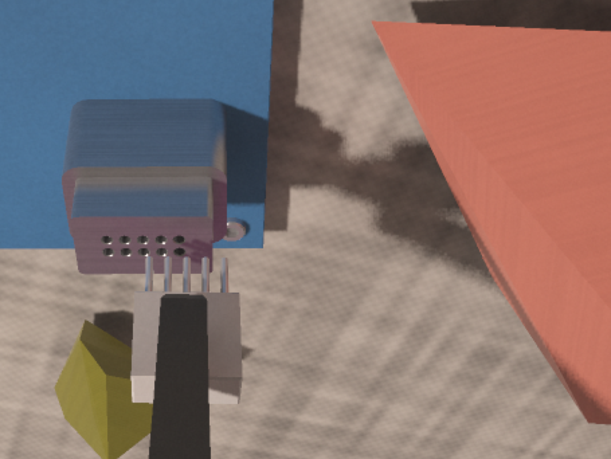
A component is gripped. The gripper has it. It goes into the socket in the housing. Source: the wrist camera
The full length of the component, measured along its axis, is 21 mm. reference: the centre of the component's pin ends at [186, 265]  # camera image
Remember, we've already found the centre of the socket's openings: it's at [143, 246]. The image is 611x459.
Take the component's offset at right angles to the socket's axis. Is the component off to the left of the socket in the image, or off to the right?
It's off to the right.

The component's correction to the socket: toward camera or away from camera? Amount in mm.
Away from camera, 1.8 mm.

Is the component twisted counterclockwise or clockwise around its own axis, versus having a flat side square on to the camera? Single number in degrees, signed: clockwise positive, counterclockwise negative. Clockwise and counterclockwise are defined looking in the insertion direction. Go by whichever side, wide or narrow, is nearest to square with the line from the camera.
0.9

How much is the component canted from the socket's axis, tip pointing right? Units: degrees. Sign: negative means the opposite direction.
-1.0

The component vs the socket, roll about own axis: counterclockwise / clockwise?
Clockwise

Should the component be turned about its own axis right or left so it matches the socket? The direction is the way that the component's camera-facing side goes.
Left
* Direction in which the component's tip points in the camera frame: [0.01, -0.79, 0.62]
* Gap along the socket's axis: 4.8 mm
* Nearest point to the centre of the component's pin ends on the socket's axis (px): [141, 271]
